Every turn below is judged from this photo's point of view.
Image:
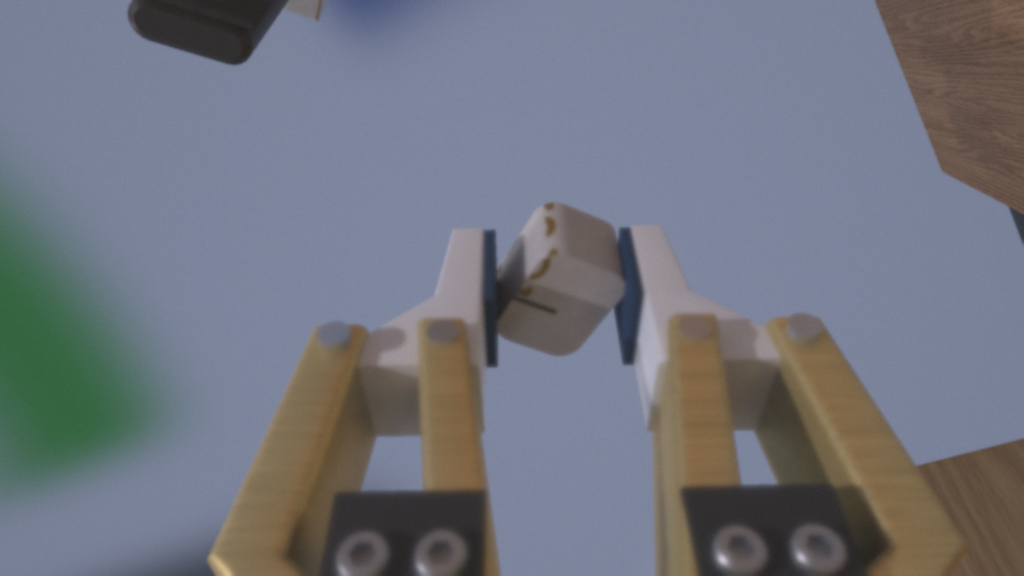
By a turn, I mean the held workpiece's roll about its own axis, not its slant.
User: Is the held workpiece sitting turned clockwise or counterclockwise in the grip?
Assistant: clockwise
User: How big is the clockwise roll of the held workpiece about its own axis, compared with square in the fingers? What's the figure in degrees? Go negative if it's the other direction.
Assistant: +27
